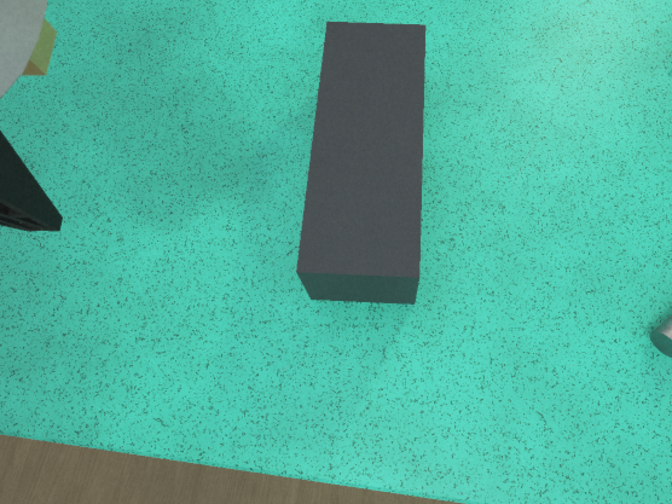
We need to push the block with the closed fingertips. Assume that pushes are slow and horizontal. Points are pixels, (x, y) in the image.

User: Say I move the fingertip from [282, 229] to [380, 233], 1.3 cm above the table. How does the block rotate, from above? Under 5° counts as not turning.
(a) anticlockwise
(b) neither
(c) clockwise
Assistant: a
